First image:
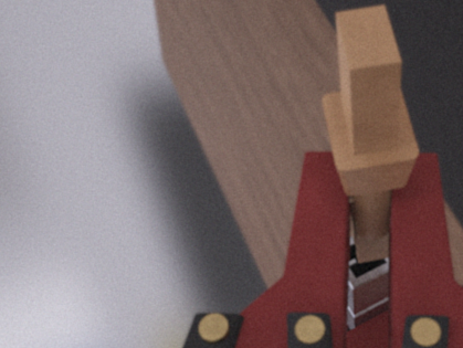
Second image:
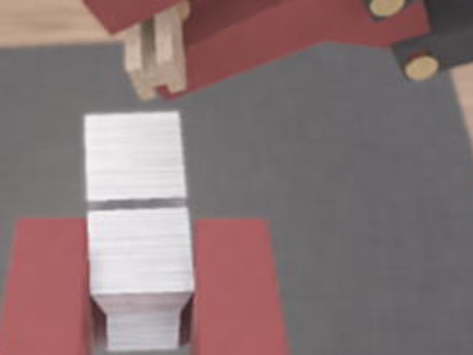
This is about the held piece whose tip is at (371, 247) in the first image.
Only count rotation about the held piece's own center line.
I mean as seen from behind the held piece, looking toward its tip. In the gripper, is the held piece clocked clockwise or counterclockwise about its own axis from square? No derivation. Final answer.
counterclockwise
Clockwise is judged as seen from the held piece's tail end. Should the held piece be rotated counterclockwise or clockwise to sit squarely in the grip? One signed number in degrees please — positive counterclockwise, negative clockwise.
-12
